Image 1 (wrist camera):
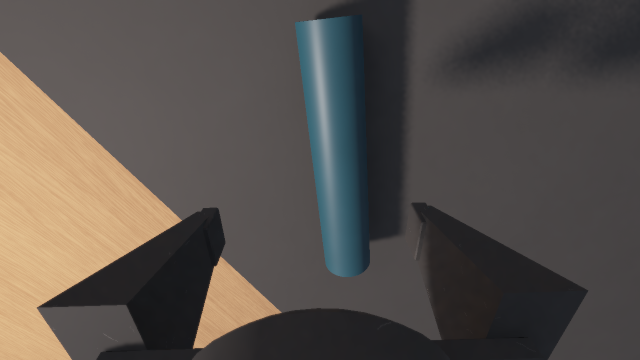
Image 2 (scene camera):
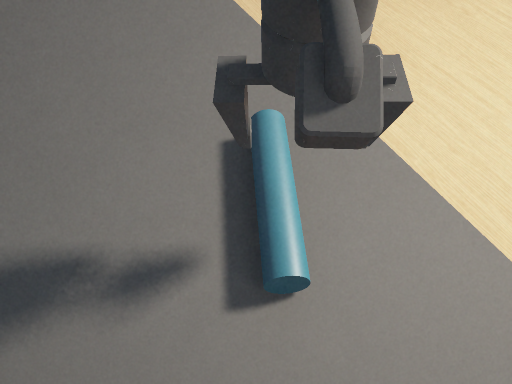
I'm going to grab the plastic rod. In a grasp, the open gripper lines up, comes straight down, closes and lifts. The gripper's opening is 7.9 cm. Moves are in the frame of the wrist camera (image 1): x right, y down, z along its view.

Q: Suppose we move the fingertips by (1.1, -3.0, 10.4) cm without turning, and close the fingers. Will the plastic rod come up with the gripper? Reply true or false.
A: true

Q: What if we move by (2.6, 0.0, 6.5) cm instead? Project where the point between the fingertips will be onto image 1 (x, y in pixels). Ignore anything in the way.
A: (356, 208)
